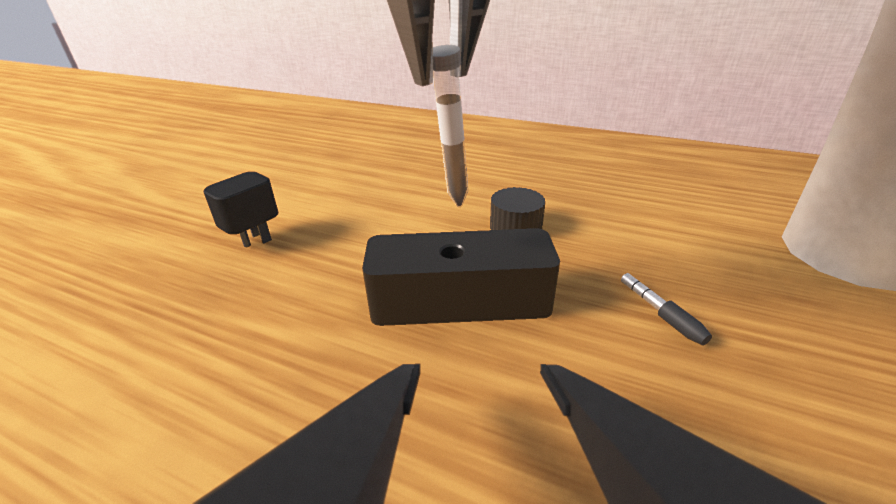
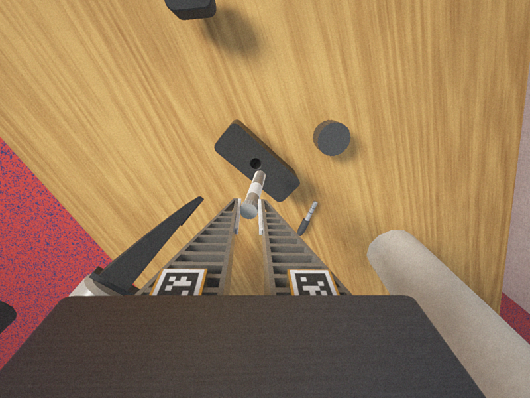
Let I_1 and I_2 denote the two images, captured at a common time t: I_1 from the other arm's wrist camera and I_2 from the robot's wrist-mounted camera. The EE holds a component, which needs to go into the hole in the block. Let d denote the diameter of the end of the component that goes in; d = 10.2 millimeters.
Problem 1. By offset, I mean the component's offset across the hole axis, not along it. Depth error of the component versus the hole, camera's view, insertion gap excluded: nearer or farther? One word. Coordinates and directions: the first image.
farther
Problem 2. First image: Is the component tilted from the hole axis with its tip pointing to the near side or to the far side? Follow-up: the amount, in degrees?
8 deg to the far side
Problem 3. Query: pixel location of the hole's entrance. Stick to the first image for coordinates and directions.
[452, 251]
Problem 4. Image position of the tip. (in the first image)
[459, 206]
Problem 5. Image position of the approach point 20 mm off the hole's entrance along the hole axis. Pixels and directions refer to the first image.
[451, 217]
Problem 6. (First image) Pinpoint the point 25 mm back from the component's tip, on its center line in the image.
[454, 162]
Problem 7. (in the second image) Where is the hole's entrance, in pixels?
[255, 164]
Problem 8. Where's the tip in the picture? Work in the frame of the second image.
[261, 172]
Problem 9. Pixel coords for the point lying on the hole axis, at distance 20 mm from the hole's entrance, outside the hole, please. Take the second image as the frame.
[255, 170]
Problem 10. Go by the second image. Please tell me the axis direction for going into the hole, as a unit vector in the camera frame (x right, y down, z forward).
[-0.05, -0.44, 0.90]
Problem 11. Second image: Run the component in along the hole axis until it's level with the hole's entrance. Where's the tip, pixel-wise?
[260, 164]
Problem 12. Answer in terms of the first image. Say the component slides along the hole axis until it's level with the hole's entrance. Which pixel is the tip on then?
[459, 247]
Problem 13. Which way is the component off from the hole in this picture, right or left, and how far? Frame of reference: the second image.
Right, 5.2 mm
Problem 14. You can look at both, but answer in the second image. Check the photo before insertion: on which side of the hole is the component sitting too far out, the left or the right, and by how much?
The right, 5.2 mm
